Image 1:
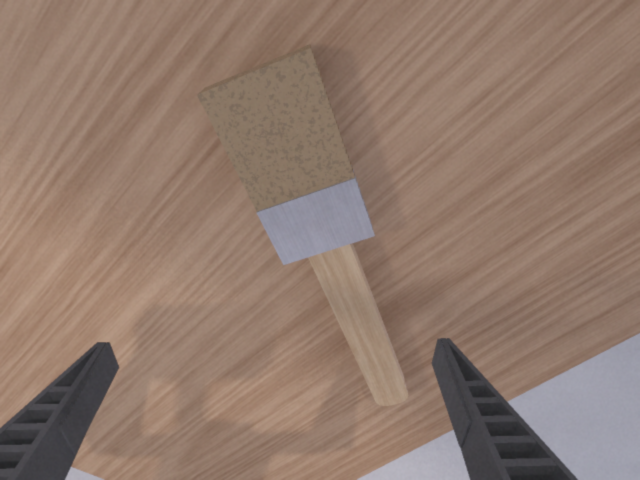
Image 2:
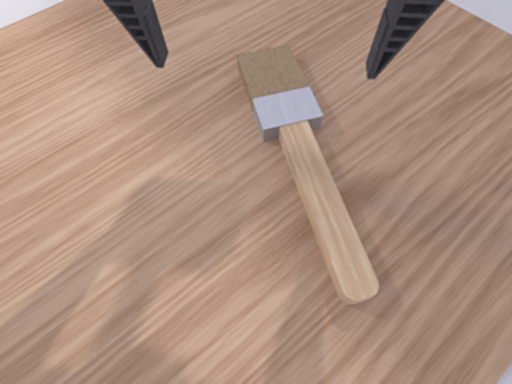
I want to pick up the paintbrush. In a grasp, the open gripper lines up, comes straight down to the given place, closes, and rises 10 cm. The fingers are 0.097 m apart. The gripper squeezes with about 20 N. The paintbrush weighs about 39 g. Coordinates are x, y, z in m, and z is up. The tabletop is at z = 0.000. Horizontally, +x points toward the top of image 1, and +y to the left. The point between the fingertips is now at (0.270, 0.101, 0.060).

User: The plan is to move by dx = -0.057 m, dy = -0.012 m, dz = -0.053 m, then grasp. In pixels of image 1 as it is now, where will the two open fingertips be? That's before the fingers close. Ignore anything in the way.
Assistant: (217, 350) and (411, 348)

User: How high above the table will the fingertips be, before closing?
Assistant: 0.008 m

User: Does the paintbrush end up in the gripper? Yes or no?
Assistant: Yes

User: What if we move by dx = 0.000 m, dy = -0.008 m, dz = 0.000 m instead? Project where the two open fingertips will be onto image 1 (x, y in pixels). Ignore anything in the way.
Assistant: (140, 354) and (458, 350)
